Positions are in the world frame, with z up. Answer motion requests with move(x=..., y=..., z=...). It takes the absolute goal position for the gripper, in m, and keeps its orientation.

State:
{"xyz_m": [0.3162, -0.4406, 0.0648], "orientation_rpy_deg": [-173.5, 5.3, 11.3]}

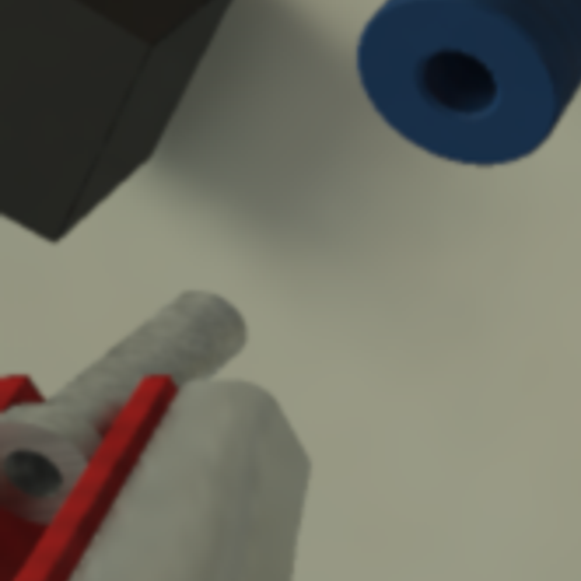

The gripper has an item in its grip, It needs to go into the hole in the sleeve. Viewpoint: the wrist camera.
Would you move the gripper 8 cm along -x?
move(x=0.2362, y=-0.4406, z=0.0648)
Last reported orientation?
[-173.5, 5.3, 11.3]
